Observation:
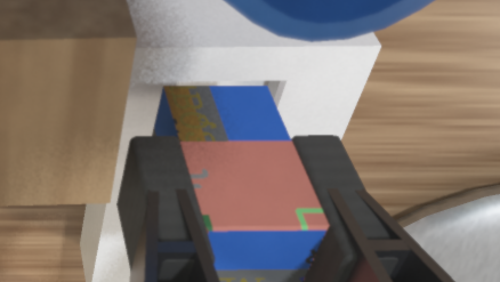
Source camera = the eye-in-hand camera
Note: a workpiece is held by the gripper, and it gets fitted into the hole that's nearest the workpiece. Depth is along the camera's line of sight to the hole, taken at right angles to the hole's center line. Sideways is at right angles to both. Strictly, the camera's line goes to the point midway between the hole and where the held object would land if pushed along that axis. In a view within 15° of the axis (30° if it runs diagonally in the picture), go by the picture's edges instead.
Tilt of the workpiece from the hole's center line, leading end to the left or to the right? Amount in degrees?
0°

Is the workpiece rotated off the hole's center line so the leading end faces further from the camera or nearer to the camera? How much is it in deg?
0°

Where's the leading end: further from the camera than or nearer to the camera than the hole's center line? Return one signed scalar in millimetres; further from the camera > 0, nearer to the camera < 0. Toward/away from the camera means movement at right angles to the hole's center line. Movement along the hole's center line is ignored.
-9

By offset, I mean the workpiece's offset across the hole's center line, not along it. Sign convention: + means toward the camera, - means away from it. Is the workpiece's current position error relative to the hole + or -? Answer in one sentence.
The error is +.

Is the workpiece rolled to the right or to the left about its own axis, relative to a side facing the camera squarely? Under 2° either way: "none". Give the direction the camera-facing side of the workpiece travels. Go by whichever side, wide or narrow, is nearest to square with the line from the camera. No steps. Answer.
right

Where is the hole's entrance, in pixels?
(220, 118)

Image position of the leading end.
(204, 119)

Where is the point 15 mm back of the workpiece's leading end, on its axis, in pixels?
(227, 187)

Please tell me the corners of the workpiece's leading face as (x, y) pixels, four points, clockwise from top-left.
(164, 85), (263, 85), (241, 151), (149, 152)

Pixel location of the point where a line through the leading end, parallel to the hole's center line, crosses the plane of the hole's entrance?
(194, 91)

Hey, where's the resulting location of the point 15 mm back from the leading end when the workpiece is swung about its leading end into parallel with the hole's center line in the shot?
(227, 188)

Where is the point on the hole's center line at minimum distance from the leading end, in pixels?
(231, 147)
